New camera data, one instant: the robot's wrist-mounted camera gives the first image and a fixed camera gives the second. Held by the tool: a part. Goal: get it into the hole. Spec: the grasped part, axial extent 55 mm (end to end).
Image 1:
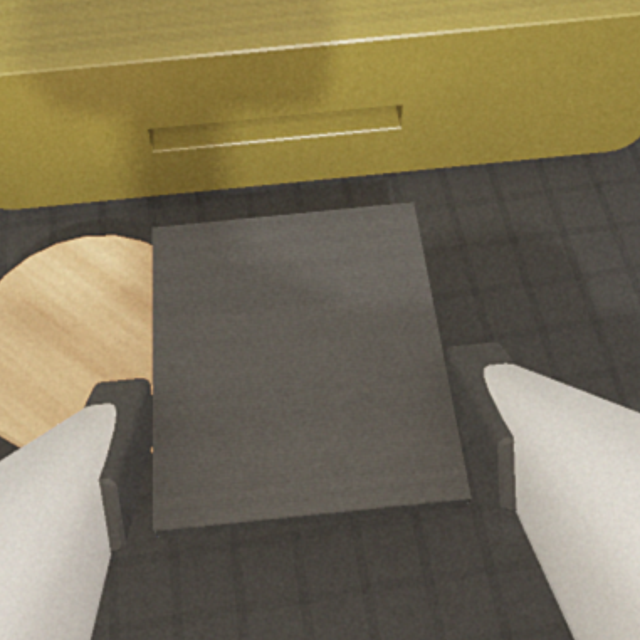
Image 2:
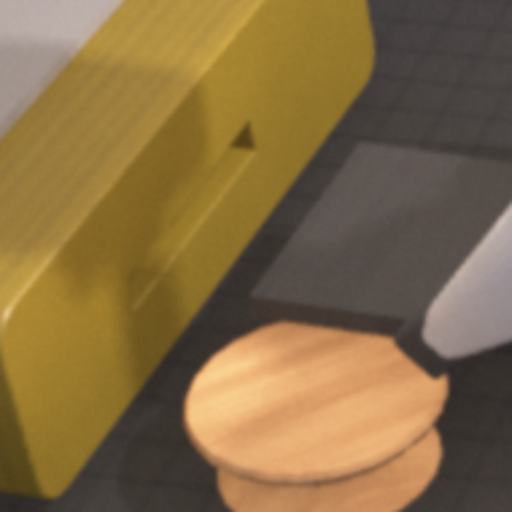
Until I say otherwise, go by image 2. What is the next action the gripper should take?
It's lined up and straight, so push it straight in.
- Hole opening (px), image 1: (276, 128)
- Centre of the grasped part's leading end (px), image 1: (283, 221)
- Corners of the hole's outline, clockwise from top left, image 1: (147, 129), (402, 105), (400, 127), (153, 151)
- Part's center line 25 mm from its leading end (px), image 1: (295, 342)
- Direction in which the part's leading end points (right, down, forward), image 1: [-0.09, -0.84, 0.53]
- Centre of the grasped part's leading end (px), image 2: (308, 227)
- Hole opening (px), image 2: (194, 211)
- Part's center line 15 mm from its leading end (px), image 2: (385, 238)
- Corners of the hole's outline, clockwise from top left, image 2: (249, 120), (256, 150), (134, 308), (127, 277)
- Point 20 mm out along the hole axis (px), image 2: (296, 225)
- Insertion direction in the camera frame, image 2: [-0.97, -0.14, 0.19]
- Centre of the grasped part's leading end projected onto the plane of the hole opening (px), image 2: (192, 211)
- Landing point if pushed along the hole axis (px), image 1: (274, 127)
